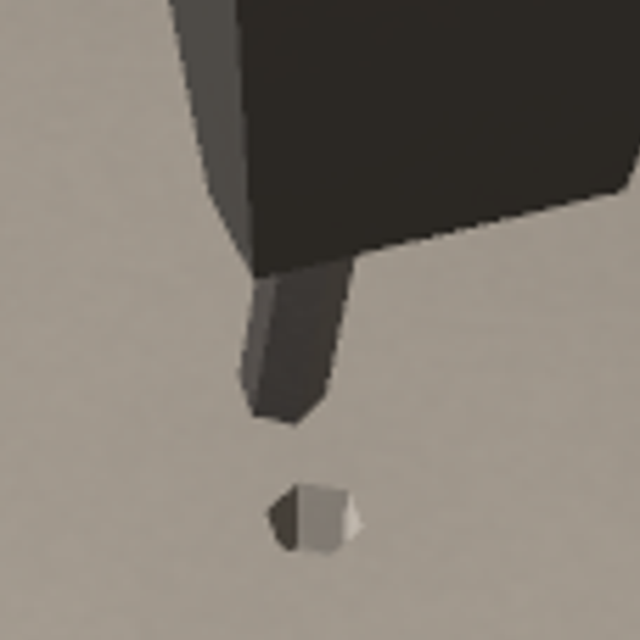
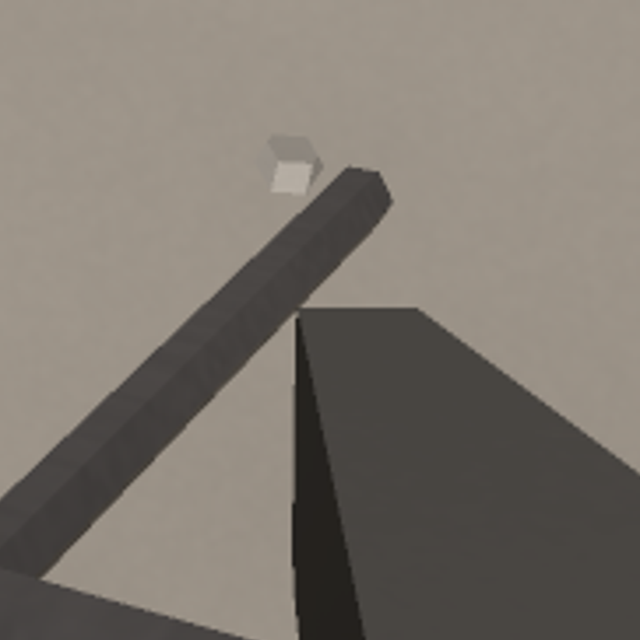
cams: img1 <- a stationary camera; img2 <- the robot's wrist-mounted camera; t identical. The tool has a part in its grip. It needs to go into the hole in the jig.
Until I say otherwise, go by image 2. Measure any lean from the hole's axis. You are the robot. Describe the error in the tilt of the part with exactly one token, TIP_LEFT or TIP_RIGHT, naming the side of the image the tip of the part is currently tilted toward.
TIP_RIGHT
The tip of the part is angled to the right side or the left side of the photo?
It is angled to the right side.
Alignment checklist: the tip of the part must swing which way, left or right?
left
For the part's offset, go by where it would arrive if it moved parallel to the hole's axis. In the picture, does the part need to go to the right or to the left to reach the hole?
It needs to go to the left.
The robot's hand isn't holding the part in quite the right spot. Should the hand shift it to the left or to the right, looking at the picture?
It should shift it to the left.
